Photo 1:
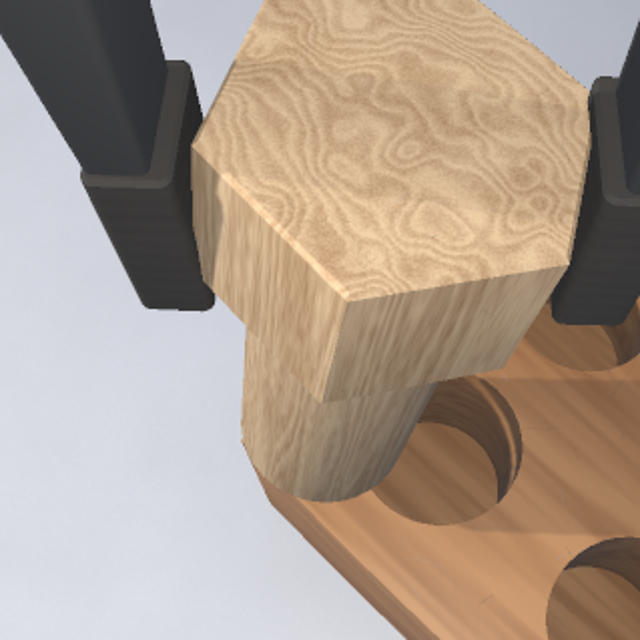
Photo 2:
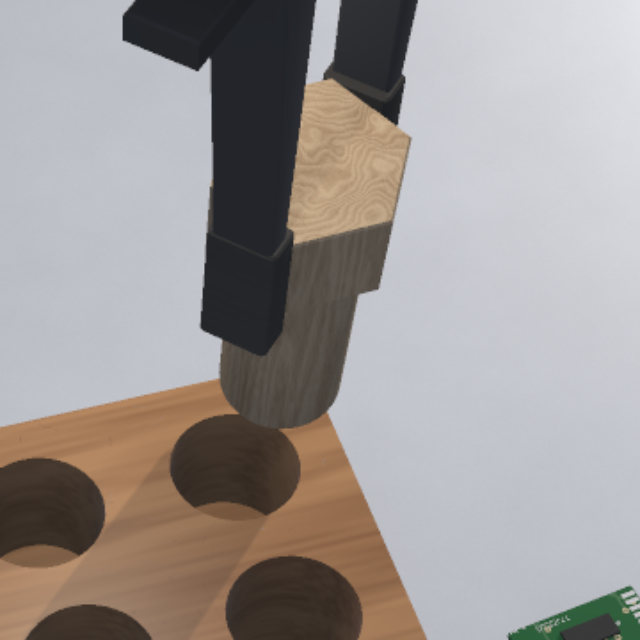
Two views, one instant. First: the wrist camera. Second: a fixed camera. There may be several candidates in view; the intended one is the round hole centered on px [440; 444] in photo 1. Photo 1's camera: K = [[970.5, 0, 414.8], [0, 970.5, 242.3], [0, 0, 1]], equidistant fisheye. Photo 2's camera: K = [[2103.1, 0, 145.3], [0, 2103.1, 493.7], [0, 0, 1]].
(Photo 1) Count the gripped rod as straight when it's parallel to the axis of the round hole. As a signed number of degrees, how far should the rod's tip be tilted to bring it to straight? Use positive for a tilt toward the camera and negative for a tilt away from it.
-4°
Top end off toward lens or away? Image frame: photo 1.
away
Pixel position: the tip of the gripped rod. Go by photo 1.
(323, 423)
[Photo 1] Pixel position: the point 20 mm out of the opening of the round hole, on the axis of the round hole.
(448, 410)
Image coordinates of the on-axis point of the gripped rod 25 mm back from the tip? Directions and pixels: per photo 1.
(339, 364)
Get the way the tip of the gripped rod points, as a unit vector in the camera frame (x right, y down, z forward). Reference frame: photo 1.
[-0.18, 0.51, 0.84]
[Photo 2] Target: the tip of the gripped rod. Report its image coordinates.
(279, 375)
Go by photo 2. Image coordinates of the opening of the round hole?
(235, 466)
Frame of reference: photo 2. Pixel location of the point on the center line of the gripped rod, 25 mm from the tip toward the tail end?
(288, 318)
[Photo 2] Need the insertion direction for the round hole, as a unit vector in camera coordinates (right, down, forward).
[-0.03, 0.57, 0.82]
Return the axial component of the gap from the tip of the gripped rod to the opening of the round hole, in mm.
11.0
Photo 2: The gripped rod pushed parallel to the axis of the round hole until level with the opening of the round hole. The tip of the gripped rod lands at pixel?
(276, 404)
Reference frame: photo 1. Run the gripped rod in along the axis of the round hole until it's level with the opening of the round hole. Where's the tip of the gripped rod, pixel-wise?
(326, 441)
